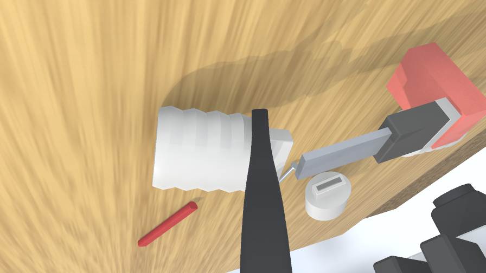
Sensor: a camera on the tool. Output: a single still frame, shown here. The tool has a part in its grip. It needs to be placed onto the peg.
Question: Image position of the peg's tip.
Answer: (299, 167)
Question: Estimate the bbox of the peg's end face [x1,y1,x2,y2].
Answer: [294, 154, 305, 180]
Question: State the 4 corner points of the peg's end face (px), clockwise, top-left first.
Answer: (302, 154), (305, 161), (297, 180), (294, 174)
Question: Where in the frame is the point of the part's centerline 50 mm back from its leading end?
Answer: (175, 149)
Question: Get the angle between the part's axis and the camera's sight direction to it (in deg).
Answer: 68 deg
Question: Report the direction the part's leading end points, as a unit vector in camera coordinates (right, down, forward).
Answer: [0.96, 0.08, 0.25]
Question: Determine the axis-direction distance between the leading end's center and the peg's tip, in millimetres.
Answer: 4.9 mm
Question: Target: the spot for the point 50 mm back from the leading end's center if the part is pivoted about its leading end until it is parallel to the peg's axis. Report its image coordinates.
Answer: (178, 189)
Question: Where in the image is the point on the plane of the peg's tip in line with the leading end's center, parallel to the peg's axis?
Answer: (292, 154)
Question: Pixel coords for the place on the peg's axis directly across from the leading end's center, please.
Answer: (290, 171)
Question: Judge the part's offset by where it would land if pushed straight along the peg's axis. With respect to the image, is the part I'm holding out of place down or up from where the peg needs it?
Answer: up
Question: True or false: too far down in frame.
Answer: False
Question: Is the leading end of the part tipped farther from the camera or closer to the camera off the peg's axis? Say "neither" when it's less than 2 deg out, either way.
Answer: farther
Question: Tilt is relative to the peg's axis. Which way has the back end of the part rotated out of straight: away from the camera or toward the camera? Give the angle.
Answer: Toward the camera, 6°
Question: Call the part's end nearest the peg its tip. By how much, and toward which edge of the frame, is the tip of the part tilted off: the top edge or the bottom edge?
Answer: 20° toward the bottom edge
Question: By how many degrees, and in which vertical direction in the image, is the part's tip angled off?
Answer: 20° down
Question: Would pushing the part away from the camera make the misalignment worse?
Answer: Yes
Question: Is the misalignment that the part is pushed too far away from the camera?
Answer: Yes
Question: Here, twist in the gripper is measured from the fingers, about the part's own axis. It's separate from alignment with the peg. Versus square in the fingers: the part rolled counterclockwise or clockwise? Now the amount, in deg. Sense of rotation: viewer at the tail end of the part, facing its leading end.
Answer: counterclockwise, 2 deg
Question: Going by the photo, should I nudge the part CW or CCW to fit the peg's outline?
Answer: Nudge it 18° CW.
